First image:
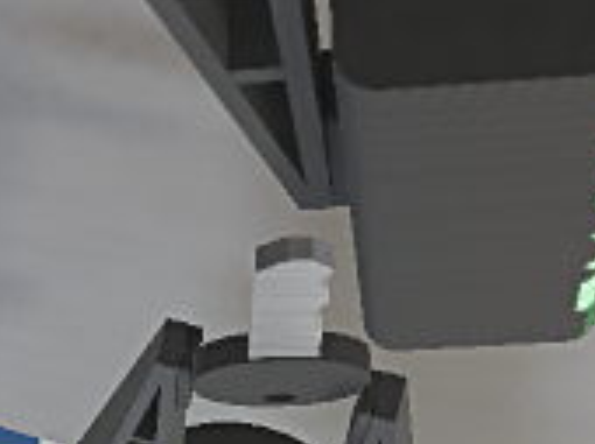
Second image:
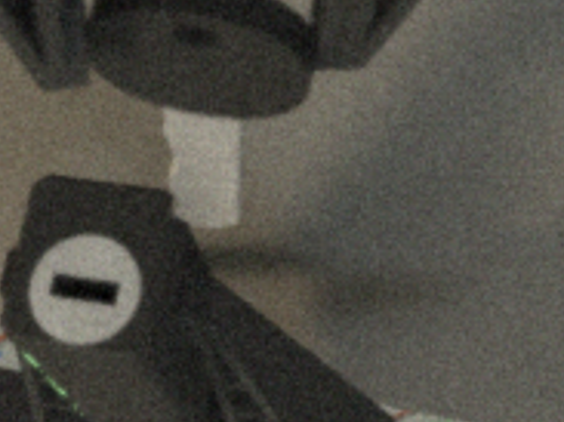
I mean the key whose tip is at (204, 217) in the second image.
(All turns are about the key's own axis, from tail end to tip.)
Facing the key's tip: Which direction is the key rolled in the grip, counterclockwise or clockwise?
counterclockwise
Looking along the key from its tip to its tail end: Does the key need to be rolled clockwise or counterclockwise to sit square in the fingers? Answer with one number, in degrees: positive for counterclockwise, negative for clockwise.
-15
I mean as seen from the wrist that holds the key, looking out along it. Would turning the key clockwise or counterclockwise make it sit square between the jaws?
counterclockwise
